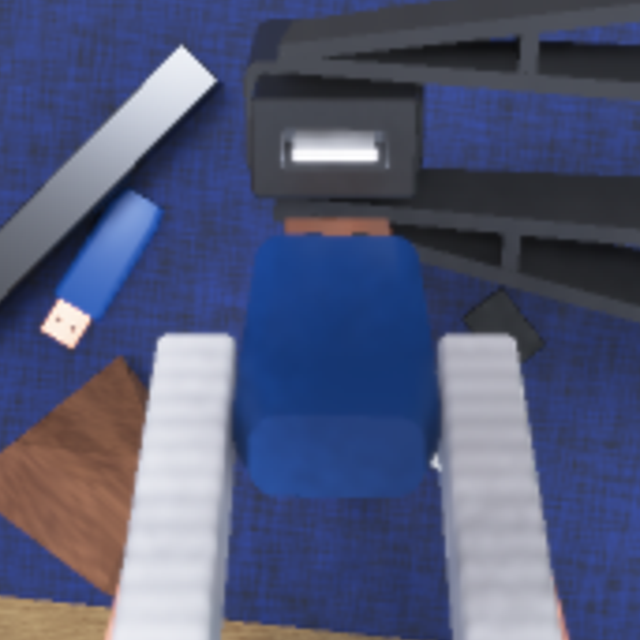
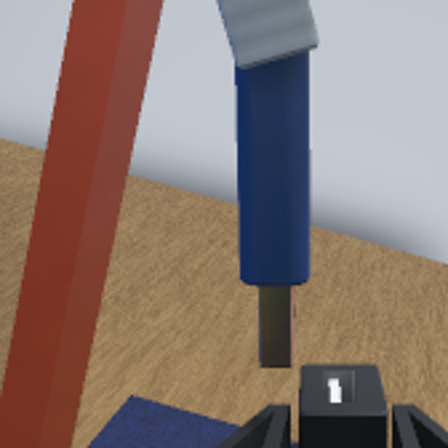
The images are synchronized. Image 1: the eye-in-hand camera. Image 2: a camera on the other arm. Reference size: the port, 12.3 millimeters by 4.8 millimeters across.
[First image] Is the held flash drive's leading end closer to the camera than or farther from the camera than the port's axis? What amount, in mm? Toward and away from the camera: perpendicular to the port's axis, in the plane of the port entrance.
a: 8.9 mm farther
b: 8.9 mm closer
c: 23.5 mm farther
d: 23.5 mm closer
a

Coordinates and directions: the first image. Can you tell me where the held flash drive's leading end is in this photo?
(336, 236)

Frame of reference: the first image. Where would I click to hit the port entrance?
(334, 150)

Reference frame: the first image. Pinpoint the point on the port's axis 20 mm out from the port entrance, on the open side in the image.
(334, 203)

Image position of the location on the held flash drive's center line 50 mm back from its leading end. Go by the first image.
(336, 435)

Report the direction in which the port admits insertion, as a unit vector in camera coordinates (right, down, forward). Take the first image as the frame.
[0.00, -0.37, 0.93]

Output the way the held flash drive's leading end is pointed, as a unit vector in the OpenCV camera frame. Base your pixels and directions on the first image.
[0.00, -0.37, 0.93]

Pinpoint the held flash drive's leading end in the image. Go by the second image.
(277, 354)

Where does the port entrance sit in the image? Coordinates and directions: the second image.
(341, 386)

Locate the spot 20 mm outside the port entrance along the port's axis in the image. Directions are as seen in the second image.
(341, 248)

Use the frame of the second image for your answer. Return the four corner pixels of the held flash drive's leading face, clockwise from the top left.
(264, 341), (294, 340), (292, 368), (259, 369)

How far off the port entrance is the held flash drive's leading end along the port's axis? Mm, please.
5.0 mm

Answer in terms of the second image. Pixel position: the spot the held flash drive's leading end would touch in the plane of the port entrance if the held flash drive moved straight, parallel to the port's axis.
(278, 387)

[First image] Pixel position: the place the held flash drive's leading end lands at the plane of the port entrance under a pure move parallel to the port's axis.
(336, 223)
